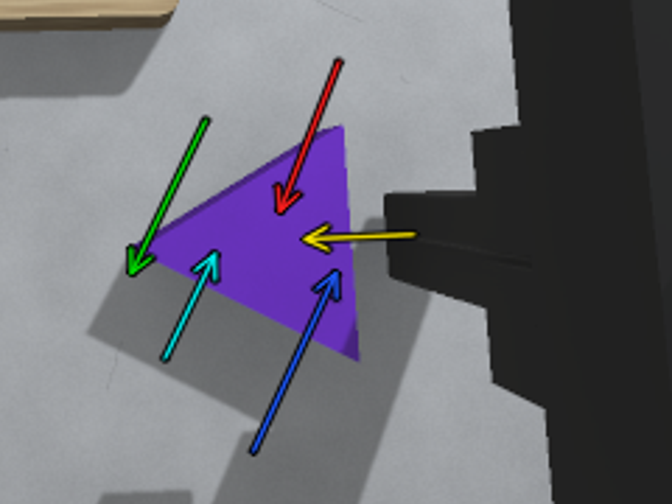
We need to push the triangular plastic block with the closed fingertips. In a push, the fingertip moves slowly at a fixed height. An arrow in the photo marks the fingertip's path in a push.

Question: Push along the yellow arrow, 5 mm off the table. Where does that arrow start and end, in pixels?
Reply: From [414, 234] to [305, 239]

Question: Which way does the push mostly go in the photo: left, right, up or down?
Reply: left

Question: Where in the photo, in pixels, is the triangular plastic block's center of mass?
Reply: [271, 242]

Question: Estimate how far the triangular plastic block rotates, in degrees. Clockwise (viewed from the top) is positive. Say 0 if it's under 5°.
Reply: 0
